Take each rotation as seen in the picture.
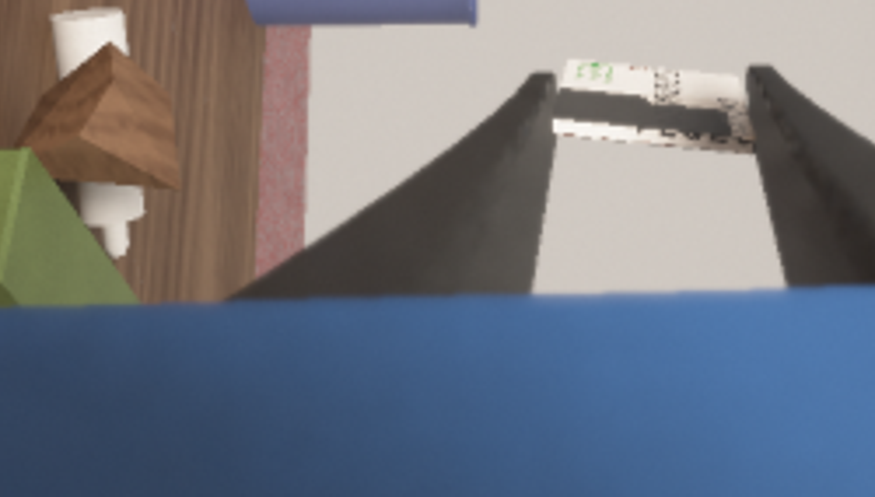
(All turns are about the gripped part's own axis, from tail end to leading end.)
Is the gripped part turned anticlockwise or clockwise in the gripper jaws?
clockwise
